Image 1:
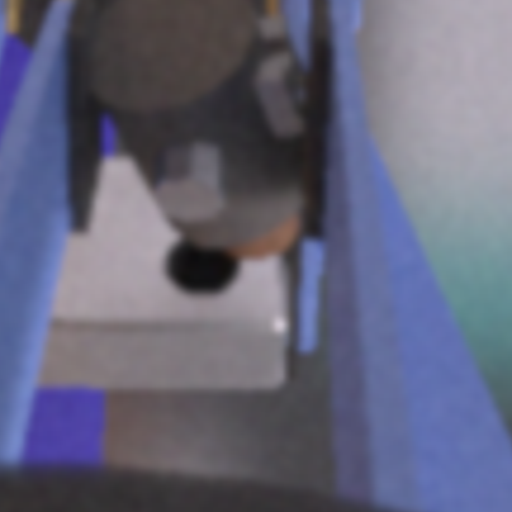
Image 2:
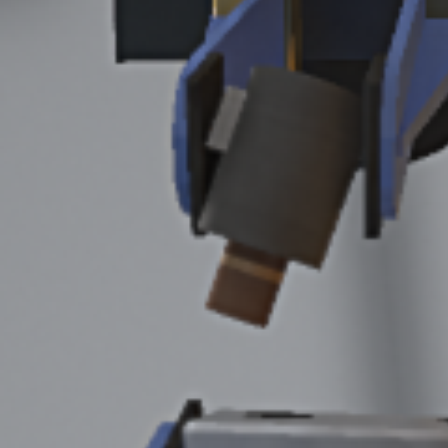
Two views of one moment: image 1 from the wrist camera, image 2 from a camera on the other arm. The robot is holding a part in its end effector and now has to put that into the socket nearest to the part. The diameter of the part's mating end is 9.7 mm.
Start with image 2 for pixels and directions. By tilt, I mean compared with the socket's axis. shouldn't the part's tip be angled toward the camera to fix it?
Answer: yes
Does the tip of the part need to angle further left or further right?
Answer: Further right
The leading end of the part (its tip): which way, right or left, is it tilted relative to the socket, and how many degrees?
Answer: Left, 17°
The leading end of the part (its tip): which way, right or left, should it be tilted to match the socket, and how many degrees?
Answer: Right, 17°
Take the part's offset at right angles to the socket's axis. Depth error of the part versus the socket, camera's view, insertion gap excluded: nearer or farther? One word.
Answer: farther
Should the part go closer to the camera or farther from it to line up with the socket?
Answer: Closer
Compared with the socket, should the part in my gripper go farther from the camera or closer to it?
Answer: It should go closer to the camera.
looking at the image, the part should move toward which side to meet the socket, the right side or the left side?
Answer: the right side
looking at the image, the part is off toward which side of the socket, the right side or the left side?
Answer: the left side
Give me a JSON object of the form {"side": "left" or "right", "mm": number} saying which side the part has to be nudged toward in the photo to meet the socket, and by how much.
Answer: {"side": "right", "mm": 7}
